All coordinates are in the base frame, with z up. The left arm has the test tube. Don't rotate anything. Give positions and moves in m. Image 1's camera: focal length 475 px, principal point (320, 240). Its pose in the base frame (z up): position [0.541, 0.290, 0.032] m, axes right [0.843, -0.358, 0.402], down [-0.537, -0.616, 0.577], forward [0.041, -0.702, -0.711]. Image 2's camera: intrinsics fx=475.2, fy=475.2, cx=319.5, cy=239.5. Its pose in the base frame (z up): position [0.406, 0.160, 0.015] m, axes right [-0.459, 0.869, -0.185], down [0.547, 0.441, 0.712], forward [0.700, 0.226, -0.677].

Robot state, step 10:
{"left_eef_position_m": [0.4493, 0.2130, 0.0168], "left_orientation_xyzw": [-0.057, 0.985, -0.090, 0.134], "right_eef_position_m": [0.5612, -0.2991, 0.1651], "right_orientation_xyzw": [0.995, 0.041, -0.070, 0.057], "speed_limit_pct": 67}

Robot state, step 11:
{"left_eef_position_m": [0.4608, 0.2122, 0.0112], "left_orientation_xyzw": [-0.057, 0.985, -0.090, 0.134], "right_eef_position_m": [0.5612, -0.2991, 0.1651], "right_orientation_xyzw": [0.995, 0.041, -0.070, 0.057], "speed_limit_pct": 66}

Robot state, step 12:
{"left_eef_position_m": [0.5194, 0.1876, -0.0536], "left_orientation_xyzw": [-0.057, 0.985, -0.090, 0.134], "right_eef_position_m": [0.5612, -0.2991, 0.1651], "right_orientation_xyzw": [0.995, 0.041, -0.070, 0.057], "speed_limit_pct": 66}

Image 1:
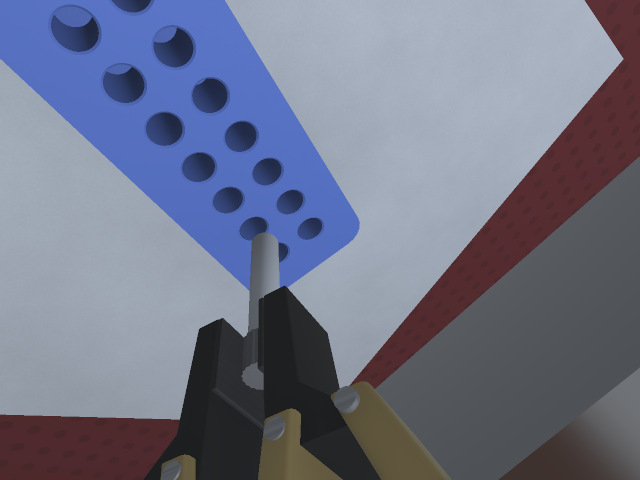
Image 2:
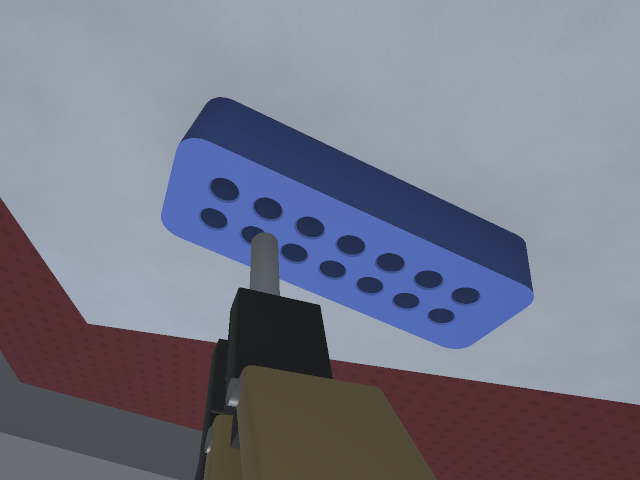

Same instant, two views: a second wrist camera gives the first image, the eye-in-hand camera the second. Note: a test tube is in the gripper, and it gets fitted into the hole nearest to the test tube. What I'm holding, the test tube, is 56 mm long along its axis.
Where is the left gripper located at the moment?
[0.5194, 0.1876, -0.0536]

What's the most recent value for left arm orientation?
[-0.057, 0.985, -0.090, 0.134]

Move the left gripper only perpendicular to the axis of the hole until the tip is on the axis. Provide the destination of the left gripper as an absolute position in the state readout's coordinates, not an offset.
[0.5177, 0.1842, -0.0536]

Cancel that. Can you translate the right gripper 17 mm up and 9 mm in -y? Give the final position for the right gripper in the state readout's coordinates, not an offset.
[0.5612, -0.3081, 0.1821]
